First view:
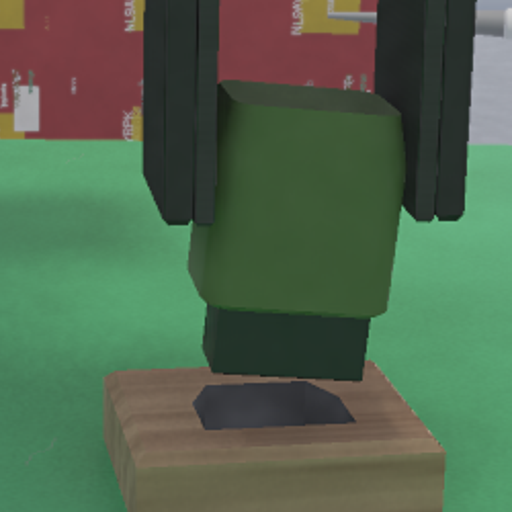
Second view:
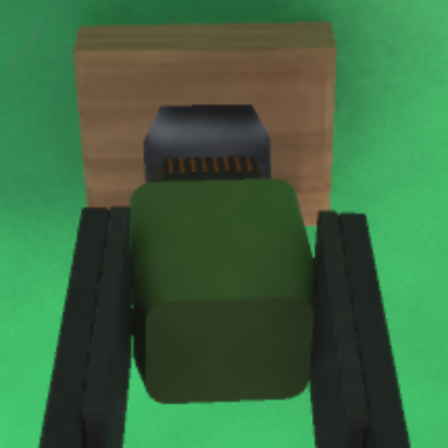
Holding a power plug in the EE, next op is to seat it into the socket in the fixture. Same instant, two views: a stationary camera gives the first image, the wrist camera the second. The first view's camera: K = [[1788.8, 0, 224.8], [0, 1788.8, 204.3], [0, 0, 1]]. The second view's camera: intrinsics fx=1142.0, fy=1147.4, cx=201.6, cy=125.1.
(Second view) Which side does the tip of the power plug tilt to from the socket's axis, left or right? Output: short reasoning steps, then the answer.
Tip at (207, 199)
30 mm back along its center line: (227, 343)
If it were straight, that would be at (205, 344)
The difference has a component of 22.6 px right
At about 8.57 px/mm, that's 22.6 / 8.57 = 2.6 mm
Its tail end leans asin(2.6 / 30) = 5° that way, so its tip points left
Answer: left
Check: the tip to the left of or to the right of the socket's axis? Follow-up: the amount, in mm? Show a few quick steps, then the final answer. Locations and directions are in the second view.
Tip at (207, 199), socket at (207, 150)
Gap along the axis ≈ 7.2 mm
Pushed straight in, it lands at (207, 171)
Its miss has a component of 0.9 px right
Scale that way ≈ 6.95 px/mm
Offset = 0.9 / 6.95 = 0.1 mm
Answer: right, 0.1 mm
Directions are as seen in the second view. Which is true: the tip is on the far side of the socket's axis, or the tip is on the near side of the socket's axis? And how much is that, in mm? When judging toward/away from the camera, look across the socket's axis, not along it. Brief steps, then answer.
The second view: tip at (207, 199), socket at (207, 150)
The first view: tip at (276, 358), socket at (268, 404)
Let g be the gap along the axis, d the offset away from the second view's camera, and s the offset to the right in the second view
s ≈ 0.1 mm
In the second view it looks 6.8 mm out along the axis: 0.52 g + 0.85 d = 6.8
In the first view it looks 5.4 mm out along the axis: 0.93 g - 0.35 d + 0.07 s = 5.4
Solving: g = 7.2 mm, d = 3.6 mm
Answer: far side, 3.6 mm
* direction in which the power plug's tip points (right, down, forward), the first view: [-0.11, 0.97, 0.23]
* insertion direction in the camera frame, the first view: [-0.02, 0.97, 0.25]
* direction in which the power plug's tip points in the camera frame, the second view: [-0.08, -0.50, 0.86]
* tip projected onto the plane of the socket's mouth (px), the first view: (274, 414)
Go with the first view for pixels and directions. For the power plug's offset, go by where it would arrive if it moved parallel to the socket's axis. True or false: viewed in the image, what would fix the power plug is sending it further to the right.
False
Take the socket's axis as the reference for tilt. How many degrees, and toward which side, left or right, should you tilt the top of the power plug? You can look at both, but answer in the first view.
5 degrees, left
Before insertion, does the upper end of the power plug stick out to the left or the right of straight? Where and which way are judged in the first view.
right
